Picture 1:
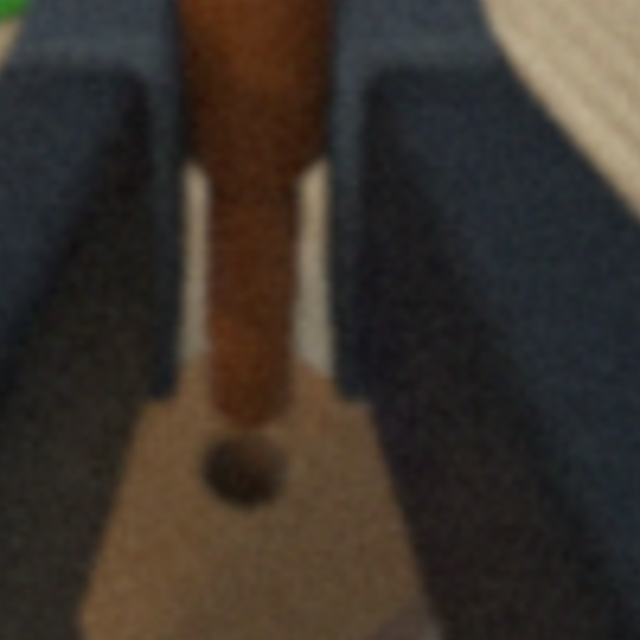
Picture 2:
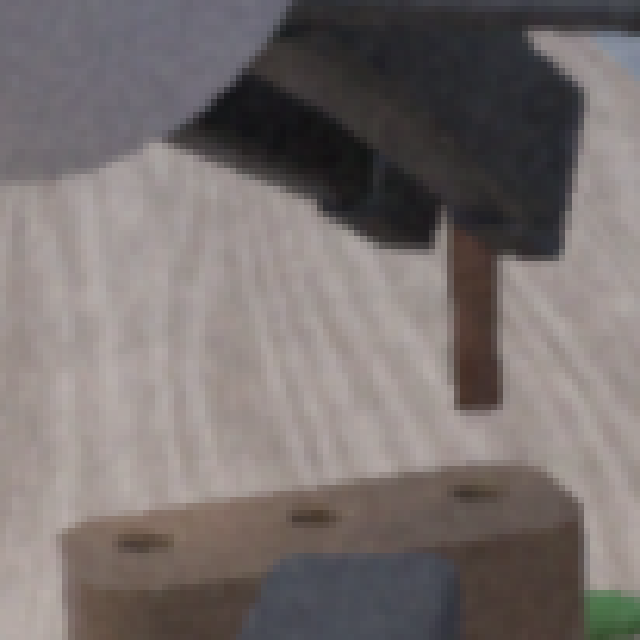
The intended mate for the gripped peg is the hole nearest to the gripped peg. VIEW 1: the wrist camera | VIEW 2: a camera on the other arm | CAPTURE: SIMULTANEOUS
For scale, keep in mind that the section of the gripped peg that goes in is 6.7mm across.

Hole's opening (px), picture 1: (247, 465)
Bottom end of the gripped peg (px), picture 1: (250, 391)
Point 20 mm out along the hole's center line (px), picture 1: (248, 338)
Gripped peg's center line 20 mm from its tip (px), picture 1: (253, 245)
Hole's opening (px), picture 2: (478, 490)
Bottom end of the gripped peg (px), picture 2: (477, 405)
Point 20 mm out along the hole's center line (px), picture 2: (474, 346)
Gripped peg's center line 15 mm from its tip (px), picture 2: (474, 295)
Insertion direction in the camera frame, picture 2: [0.01, 0.95, 0.32]
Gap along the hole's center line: 11.9 mm
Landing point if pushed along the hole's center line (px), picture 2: (480, 489)
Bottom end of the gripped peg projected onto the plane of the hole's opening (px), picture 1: (249, 463)
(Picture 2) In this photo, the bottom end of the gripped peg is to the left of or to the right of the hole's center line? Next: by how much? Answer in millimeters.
0.3 mm right
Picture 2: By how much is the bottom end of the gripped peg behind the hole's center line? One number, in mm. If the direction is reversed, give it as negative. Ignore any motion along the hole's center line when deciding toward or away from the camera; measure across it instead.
0.0
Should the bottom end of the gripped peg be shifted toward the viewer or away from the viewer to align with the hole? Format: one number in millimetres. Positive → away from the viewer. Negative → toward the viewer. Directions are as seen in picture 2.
0.0
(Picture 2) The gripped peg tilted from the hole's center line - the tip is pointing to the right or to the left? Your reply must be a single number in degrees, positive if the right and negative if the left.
0.0
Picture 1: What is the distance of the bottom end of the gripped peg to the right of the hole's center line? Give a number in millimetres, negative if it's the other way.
0.2
